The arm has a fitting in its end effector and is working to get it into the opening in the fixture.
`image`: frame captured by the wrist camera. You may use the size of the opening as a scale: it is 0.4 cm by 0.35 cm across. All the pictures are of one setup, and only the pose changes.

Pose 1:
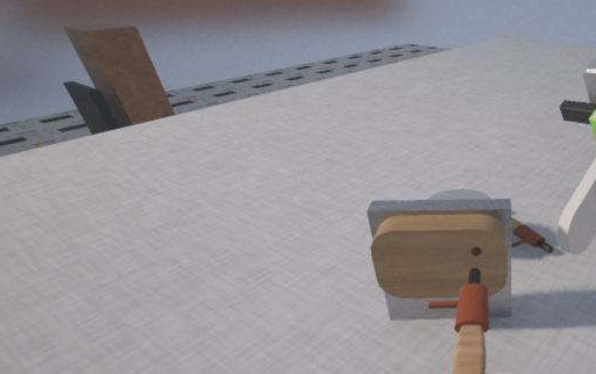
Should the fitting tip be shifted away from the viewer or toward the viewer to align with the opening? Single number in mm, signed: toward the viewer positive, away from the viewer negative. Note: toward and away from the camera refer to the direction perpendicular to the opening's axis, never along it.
0.0
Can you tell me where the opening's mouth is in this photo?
(476, 251)

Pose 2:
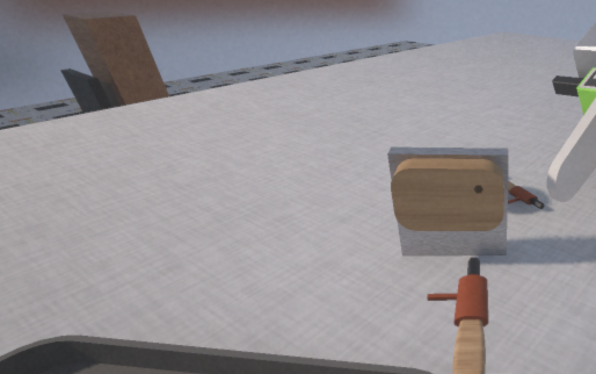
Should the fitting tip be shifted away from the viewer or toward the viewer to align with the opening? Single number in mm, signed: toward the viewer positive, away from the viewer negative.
0.1
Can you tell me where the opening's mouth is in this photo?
(478, 189)

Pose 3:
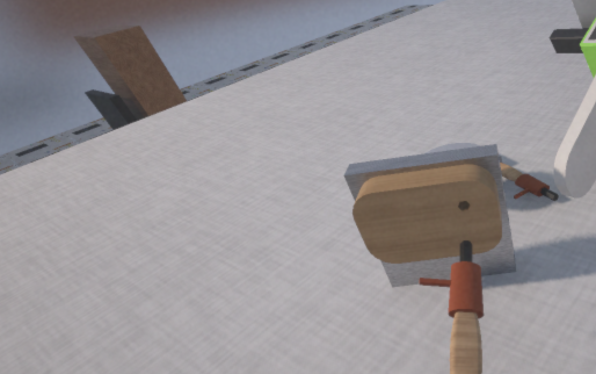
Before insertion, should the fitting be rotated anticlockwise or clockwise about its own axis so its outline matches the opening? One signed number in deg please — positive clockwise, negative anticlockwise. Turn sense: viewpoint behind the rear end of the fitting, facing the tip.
-19
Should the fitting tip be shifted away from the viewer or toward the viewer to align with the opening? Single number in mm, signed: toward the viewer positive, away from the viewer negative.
5.1
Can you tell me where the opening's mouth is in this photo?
(464, 205)

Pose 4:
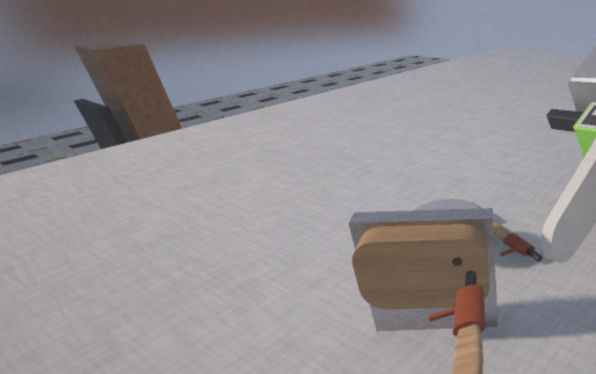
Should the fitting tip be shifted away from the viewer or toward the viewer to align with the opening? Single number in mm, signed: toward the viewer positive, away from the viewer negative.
-2.3
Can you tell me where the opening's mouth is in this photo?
(457, 261)

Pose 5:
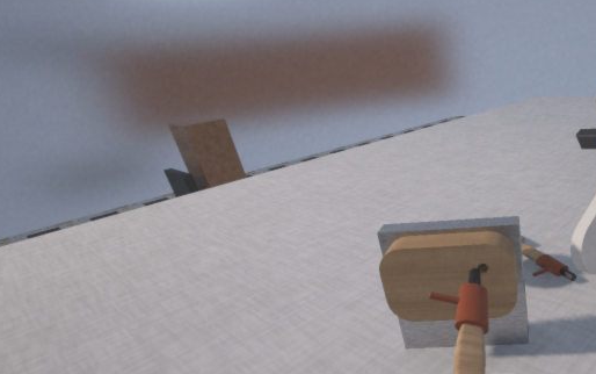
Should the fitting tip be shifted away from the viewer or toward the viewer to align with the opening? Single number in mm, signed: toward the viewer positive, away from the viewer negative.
-1.5
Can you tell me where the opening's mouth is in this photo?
(483, 268)

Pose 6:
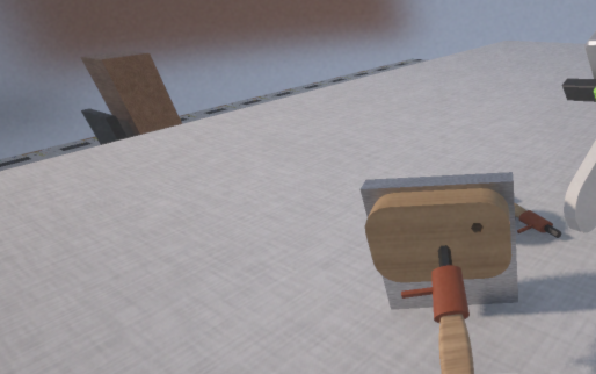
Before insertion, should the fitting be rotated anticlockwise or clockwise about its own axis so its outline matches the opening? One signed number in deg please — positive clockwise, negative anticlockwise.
-2
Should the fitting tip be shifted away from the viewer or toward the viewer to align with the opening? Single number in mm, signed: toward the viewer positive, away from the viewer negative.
3.3
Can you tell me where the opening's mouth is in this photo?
(477, 227)

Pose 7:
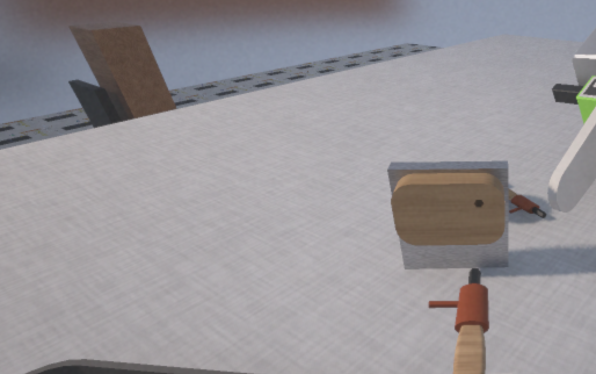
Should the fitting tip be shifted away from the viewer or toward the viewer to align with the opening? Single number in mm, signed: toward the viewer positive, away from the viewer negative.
0.1
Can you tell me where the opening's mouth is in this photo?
(478, 203)

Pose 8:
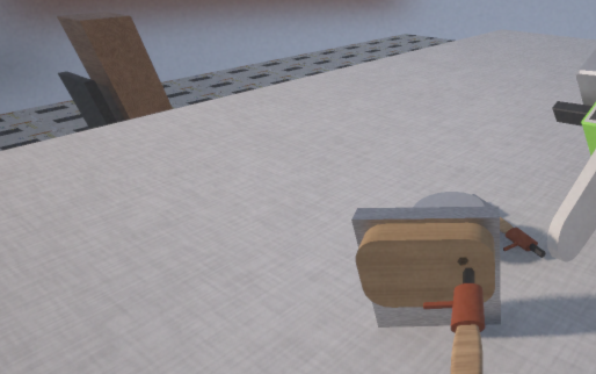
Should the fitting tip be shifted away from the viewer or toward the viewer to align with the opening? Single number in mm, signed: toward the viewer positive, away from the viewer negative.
-1.7
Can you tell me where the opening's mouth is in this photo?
(463, 261)
